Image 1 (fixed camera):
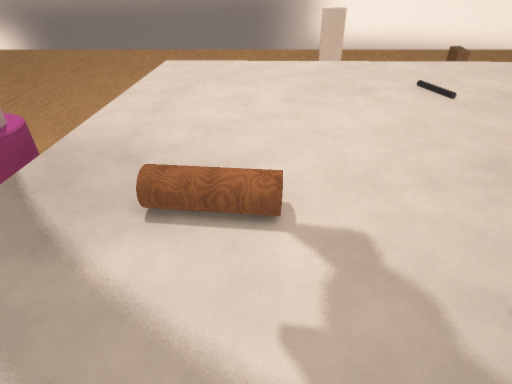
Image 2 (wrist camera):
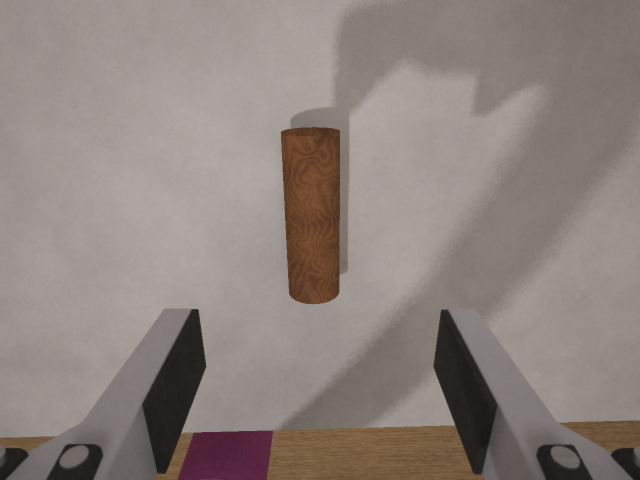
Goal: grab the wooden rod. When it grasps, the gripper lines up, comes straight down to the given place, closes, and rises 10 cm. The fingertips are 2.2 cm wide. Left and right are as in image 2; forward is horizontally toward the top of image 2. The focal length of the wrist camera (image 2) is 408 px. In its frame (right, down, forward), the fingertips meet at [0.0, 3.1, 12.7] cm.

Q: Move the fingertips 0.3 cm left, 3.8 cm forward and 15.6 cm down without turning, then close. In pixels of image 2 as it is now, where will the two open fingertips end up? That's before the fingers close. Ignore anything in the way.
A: [257, 135] and [373, 135]

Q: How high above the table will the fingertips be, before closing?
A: 1.7 cm

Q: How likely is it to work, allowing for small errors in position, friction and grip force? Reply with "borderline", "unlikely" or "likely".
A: likely

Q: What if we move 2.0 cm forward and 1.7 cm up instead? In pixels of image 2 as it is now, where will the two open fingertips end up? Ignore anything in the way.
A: [175, 314] and [463, 315]

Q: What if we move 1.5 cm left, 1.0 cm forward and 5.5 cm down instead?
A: [199, 240] and [371, 241]

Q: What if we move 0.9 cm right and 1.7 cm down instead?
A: [241, 308] and [449, 308]

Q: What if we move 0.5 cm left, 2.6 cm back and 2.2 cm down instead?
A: [212, 358] and [400, 358]

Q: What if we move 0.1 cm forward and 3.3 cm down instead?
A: [225, 283] and [414, 284]

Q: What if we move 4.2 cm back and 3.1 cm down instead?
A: [233, 374] and [406, 374]

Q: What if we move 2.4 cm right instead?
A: [280, 338] and [514, 338]

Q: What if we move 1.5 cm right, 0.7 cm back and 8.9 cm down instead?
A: [278, 244] and [418, 244]
